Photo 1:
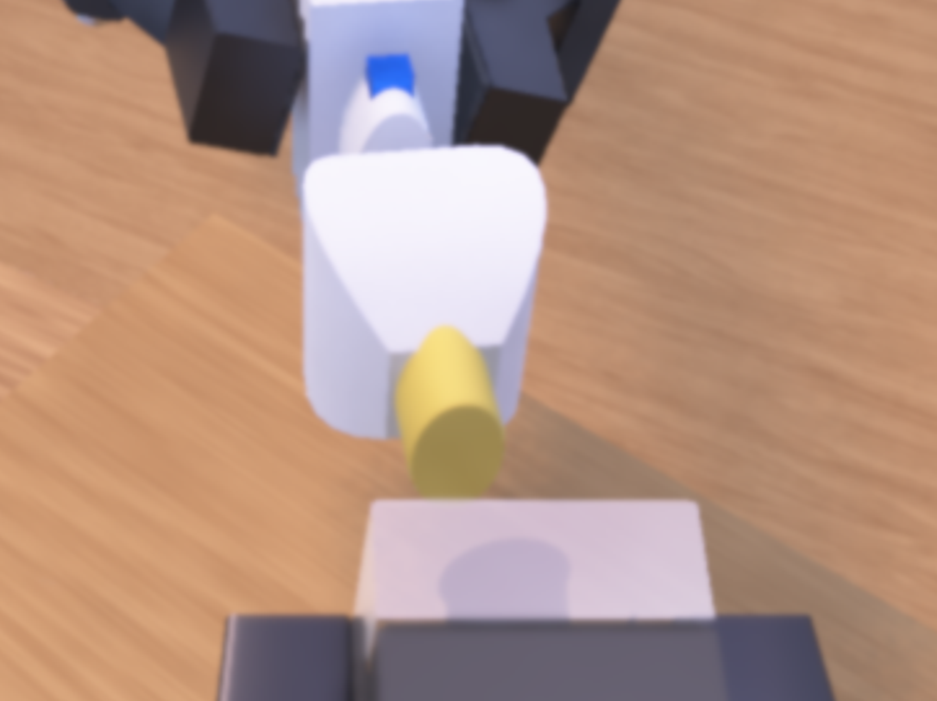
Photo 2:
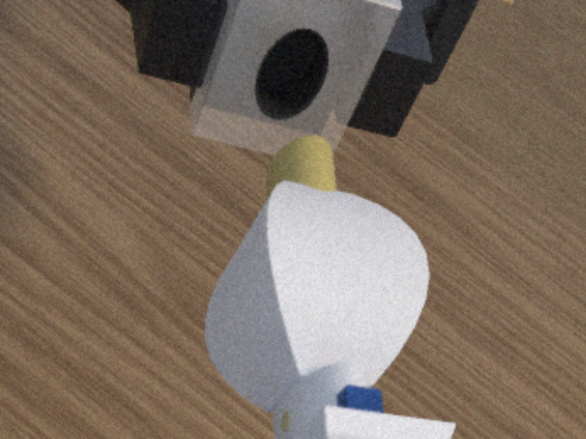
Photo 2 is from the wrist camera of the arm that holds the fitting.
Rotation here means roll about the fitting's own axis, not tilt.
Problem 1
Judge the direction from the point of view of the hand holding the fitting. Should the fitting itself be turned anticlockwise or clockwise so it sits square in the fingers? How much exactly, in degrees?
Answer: Anticlockwise, 17°
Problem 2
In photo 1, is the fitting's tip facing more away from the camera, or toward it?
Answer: Toward
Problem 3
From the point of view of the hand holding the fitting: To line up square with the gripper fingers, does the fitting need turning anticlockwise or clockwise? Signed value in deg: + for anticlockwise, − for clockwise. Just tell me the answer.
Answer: 17
